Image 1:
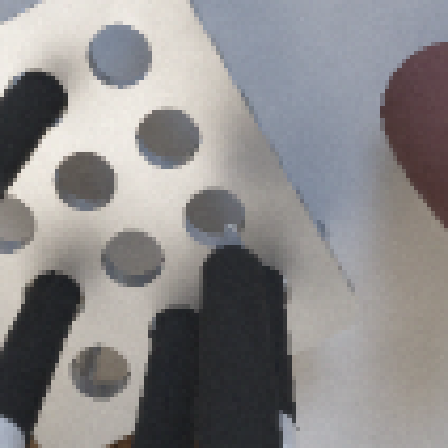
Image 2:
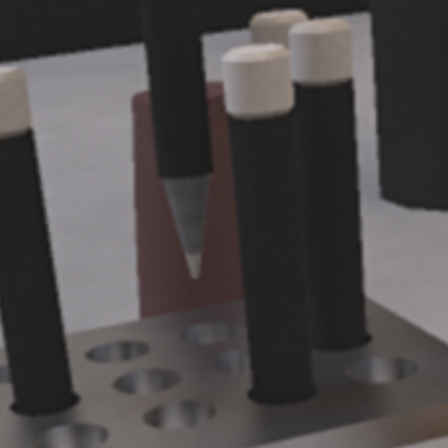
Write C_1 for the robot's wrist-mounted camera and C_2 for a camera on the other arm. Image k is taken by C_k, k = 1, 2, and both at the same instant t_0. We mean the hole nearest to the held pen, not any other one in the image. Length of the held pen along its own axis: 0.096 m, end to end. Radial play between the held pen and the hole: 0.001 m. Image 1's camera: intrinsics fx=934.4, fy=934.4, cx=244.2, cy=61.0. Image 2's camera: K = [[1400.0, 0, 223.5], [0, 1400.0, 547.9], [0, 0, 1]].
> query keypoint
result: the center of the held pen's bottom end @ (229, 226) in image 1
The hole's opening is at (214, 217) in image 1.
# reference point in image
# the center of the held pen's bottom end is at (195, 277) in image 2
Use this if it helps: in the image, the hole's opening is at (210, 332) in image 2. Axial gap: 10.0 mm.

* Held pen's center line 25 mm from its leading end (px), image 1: (232, 288)
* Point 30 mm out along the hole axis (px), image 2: (194, 176)
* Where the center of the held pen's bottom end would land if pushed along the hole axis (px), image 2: (201, 327)
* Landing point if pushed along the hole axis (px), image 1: (230, 206)

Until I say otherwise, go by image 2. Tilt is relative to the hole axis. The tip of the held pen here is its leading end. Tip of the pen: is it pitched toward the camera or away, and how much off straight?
Toward, 1.8°

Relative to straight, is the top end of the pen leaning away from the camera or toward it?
It leans 1.8 degrees away from the camera.

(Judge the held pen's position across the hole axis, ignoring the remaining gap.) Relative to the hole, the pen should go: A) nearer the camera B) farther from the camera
A

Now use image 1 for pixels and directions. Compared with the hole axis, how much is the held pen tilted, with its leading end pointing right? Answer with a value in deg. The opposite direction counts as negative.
-2.0

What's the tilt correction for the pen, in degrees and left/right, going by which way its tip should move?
2.0° right
